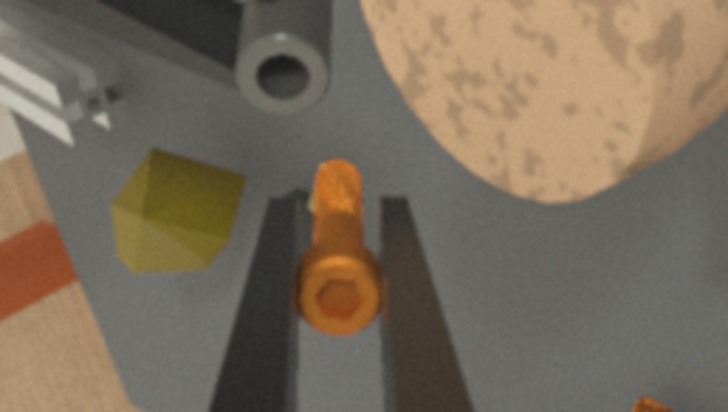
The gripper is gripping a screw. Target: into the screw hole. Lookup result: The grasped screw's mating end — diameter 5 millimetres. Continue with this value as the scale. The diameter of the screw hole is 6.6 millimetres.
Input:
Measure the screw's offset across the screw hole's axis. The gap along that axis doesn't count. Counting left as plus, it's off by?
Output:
-6.9 mm

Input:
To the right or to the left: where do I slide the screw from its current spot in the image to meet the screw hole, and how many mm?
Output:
To the left, 6.9 mm

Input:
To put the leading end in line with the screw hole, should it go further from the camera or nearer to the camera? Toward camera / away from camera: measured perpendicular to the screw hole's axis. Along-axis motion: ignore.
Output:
further

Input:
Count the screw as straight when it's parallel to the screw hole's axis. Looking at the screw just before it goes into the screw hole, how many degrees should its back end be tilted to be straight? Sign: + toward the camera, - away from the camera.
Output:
-16°

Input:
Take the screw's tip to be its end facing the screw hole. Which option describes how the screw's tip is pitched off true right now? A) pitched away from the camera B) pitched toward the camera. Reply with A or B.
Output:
A

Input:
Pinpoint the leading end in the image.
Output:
x=338, y=180

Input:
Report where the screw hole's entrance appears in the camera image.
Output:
x=282, y=77

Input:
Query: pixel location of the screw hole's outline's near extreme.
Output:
x=283, y=54

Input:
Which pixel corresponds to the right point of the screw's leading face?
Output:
x=361, y=181

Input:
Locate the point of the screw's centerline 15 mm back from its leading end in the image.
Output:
x=338, y=236

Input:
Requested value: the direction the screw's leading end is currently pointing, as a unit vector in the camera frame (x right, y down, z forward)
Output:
[0.00, -0.43, 0.91]

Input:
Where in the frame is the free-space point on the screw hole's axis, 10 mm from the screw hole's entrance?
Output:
x=278, y=125

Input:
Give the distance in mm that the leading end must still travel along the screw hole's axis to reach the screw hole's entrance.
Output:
21.3 mm

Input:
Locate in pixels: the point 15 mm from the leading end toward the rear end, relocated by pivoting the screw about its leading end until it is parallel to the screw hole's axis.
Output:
x=336, y=272

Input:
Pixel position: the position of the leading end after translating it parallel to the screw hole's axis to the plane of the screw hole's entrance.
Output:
x=340, y=71
